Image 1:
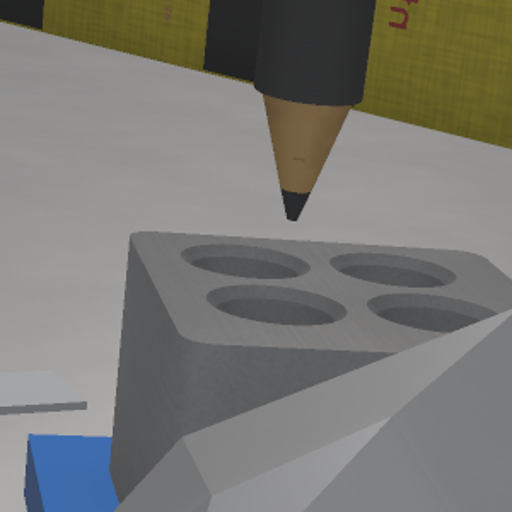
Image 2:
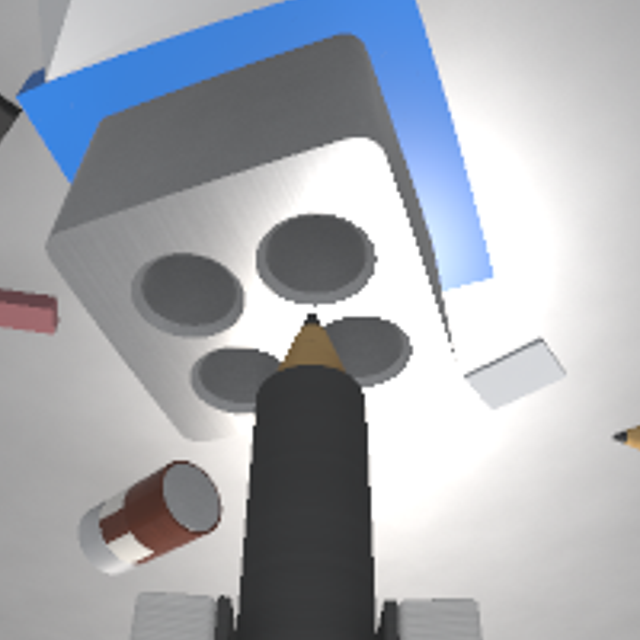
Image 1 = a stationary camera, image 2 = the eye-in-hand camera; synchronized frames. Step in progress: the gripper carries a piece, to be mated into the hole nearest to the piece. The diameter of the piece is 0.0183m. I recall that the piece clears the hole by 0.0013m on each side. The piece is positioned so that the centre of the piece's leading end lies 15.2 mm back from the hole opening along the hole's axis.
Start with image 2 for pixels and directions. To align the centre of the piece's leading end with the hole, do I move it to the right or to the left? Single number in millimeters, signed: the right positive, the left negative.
0.9
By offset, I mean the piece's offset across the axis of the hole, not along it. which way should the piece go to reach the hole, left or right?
right
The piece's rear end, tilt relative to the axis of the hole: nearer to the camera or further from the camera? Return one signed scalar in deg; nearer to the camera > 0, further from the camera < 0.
3
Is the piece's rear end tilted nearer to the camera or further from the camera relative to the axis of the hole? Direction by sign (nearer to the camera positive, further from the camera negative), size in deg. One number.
3
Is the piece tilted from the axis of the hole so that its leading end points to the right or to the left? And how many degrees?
1° right
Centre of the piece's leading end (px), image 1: (292,219)
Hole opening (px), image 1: (276,304)
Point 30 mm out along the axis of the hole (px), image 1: (296,133)
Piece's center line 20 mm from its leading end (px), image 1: (306,104)
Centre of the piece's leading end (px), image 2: (312,315)
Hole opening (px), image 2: (316,262)
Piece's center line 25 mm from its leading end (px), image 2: (310,416)
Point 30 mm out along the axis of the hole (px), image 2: (317,373)
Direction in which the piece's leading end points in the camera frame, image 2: [0.03, -0.60, 0.80]
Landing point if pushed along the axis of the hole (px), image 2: (311,263)
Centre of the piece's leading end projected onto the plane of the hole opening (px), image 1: (282,304)
